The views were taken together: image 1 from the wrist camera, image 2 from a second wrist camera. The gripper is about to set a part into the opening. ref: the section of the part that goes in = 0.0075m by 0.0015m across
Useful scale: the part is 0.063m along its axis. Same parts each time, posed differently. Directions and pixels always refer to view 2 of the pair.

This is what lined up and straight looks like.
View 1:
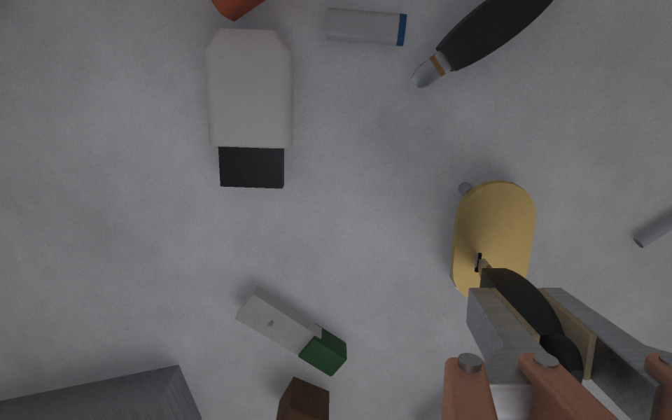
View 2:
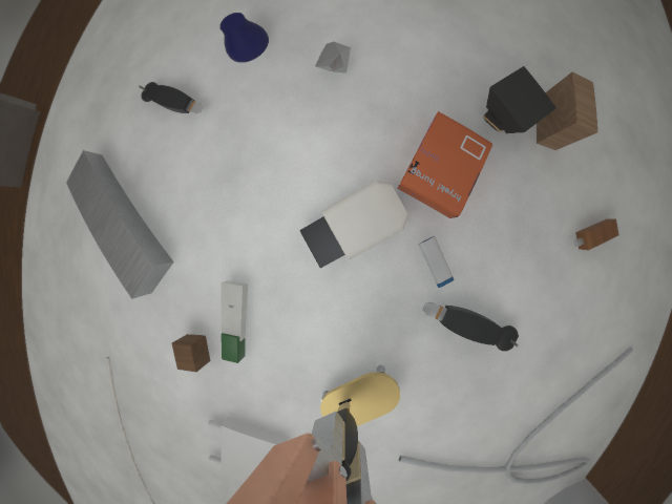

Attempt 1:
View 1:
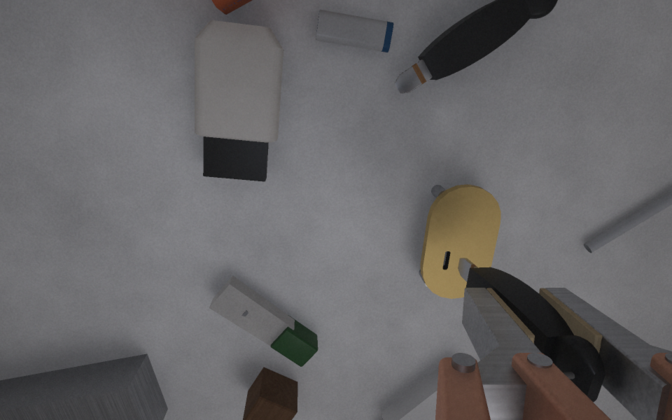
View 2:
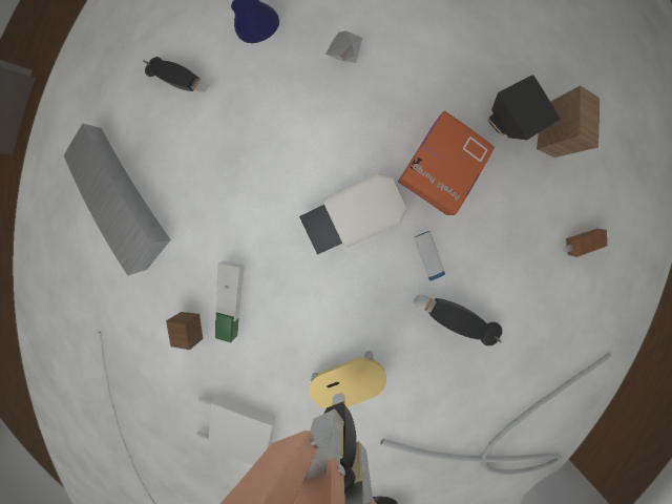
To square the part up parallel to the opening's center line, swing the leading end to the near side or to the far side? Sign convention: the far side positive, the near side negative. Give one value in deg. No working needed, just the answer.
7
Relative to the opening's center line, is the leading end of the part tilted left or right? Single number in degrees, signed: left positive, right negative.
4
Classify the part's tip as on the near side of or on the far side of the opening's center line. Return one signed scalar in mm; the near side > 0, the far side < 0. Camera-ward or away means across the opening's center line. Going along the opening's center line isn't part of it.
2.3
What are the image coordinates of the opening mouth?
(333, 384)
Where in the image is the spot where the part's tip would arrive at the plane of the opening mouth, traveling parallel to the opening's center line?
(340, 382)
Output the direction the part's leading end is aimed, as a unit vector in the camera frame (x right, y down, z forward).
[0.02, -0.26, 0.97]

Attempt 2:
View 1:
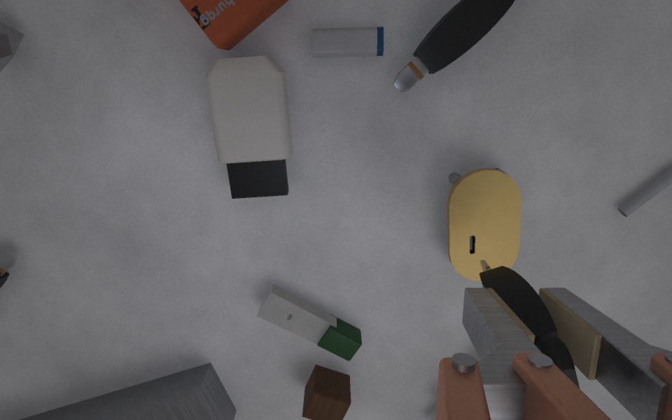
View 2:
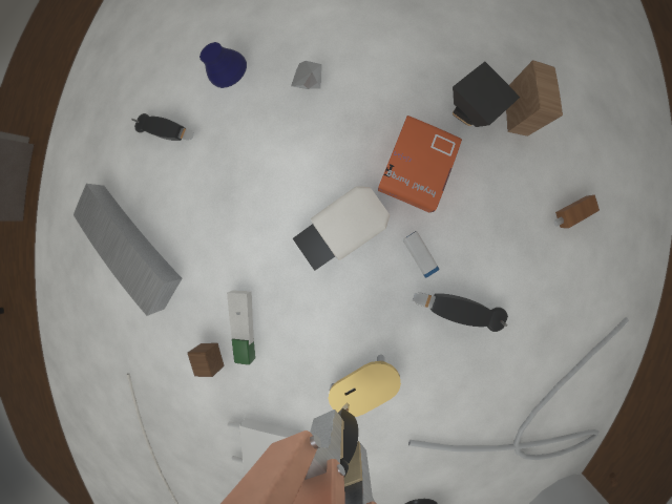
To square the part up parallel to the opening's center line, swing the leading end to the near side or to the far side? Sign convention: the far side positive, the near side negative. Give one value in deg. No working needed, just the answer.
-2
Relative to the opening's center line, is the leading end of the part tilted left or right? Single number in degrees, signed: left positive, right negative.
0
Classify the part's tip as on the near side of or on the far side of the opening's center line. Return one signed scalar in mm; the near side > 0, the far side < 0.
0.3
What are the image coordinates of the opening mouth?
(350, 391)
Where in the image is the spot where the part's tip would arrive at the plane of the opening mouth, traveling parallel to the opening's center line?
(347, 390)
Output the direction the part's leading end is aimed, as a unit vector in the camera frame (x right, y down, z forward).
[0.11, -0.04, 0.99]

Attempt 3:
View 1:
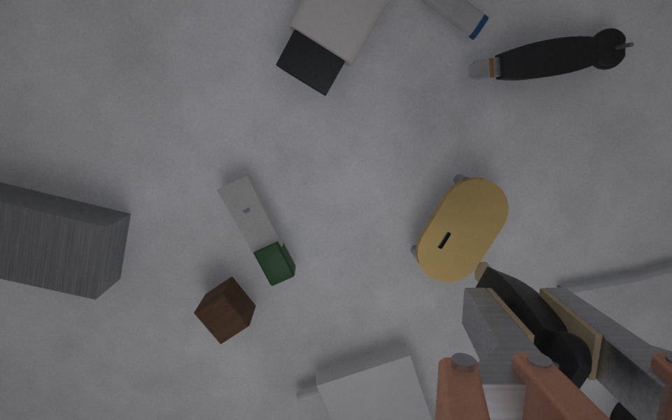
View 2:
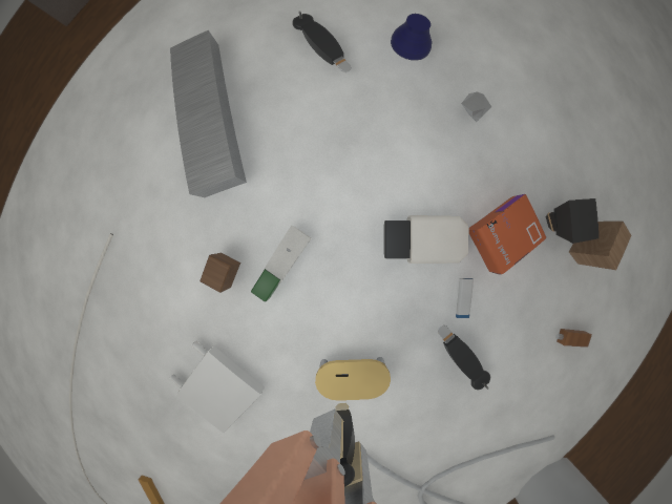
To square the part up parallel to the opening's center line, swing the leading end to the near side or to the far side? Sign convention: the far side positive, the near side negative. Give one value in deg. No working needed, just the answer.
0
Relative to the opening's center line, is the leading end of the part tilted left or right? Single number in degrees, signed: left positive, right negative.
-3
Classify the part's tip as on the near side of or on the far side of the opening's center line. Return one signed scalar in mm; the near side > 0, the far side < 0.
-6.4
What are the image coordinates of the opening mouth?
(341, 375)
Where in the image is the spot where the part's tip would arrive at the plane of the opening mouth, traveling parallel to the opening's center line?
(342, 384)
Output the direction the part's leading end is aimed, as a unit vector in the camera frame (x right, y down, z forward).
[0.07, -0.06, 1.00]
